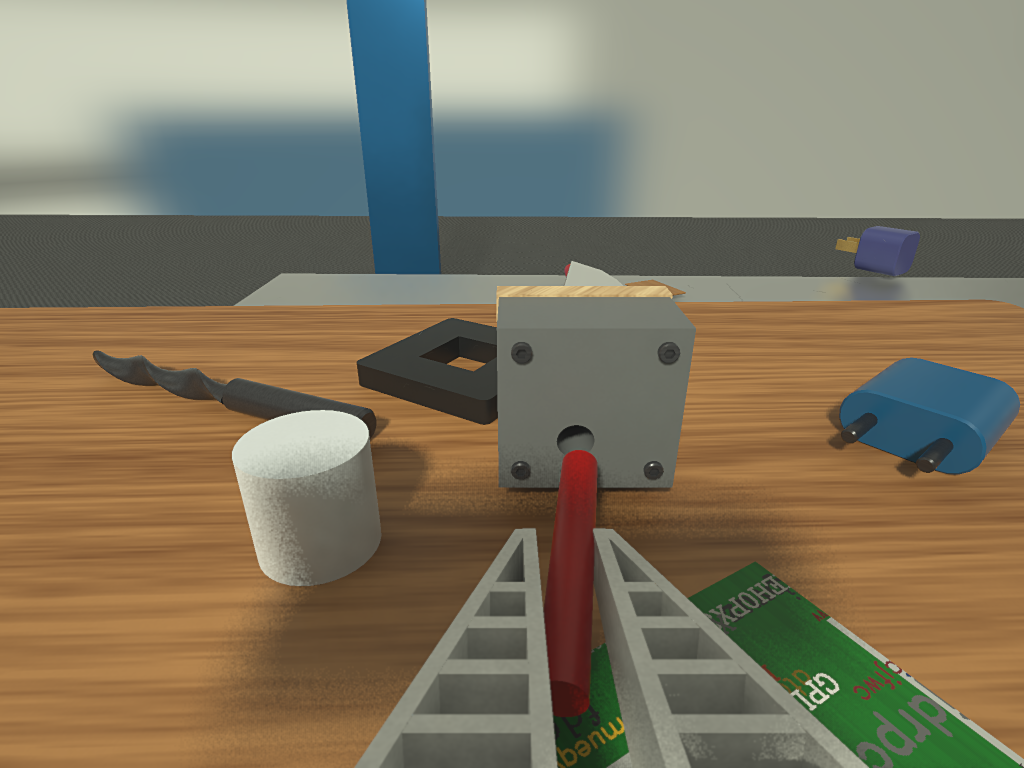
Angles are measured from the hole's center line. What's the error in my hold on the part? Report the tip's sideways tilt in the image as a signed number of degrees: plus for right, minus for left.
9°
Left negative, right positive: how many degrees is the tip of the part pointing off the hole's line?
9°
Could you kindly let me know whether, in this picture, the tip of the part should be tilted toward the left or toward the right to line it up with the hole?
The tip should be tilted toward the left.
